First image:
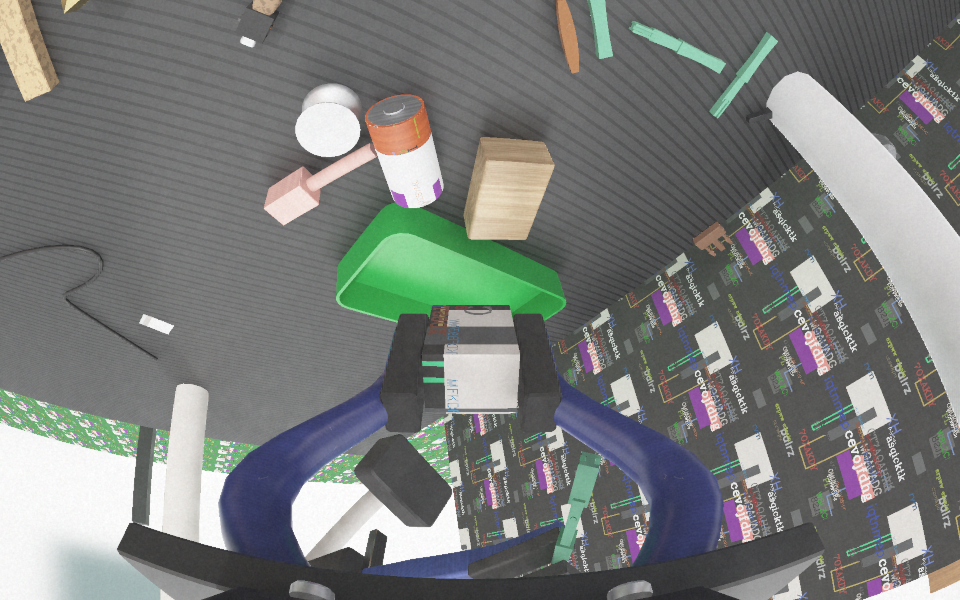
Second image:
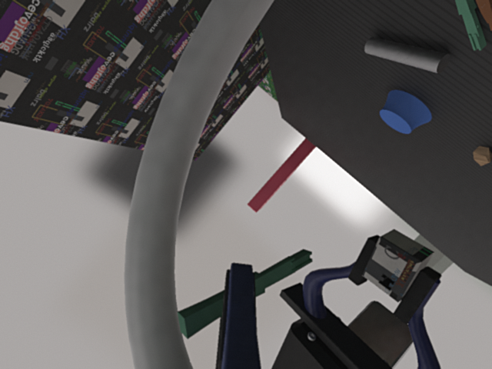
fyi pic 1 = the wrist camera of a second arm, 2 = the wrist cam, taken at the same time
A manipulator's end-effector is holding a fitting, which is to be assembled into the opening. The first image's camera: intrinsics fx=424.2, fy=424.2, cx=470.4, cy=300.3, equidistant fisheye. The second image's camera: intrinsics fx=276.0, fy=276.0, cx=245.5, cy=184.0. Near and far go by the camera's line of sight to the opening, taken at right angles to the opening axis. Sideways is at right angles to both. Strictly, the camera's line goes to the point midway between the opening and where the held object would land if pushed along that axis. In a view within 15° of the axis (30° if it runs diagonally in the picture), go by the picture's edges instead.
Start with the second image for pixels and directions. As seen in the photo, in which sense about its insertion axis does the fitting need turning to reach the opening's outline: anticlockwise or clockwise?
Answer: clockwise
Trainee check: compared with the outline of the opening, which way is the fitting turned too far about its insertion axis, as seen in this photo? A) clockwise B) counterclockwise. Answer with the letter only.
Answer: B
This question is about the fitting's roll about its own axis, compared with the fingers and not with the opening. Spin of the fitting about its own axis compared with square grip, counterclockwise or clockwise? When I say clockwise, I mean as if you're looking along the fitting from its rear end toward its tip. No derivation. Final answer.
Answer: Counterclockwise
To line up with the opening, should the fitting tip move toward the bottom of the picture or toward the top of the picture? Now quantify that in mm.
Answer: Down, 30 mm
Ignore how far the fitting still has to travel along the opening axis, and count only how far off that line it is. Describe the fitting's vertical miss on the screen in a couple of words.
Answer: Too far up
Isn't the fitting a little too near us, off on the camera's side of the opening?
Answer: No
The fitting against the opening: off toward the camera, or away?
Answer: away
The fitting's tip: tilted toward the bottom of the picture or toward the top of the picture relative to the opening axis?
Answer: Up
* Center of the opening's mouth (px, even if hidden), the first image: (463, 399)
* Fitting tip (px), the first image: (590, 459)
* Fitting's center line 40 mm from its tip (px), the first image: (564, 546)
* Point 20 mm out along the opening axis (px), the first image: (463, 460)
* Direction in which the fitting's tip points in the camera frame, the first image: [0.04, -0.93, -0.37]
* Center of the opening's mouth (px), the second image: (386, 282)
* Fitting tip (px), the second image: (308, 255)
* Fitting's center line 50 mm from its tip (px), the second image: (234, 296)
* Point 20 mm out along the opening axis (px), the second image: (364, 298)
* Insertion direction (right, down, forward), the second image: [0.79, -0.17, 0.59]
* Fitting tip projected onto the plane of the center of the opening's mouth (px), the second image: (331, 243)
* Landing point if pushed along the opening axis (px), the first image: (603, 398)
